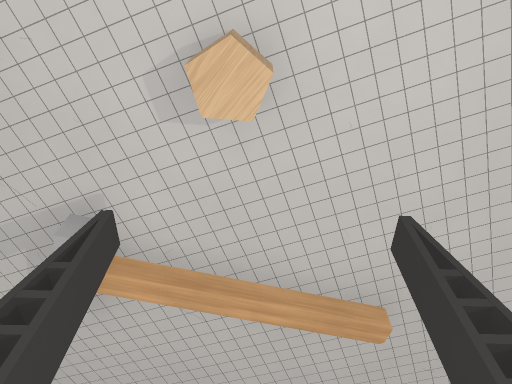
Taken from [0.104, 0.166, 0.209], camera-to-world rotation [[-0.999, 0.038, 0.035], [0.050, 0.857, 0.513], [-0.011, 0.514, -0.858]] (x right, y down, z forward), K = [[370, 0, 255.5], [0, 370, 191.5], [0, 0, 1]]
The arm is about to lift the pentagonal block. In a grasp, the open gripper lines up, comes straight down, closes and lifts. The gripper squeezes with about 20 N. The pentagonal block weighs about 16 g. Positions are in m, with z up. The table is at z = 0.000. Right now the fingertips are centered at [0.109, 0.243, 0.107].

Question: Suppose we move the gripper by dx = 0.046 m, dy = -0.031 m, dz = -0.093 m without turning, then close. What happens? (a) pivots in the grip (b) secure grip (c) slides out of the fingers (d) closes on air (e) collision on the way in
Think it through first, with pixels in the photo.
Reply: Open fingertips: [73, 76] and [257, 79]
Their height above the table: 0.014 m
Way in: a finger hits the pentagonal block at [264, 93].
Answer: e

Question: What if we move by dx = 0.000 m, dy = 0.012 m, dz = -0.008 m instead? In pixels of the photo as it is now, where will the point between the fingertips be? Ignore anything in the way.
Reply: [257, 243]

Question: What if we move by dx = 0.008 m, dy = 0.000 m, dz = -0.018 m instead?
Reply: [234, 203]
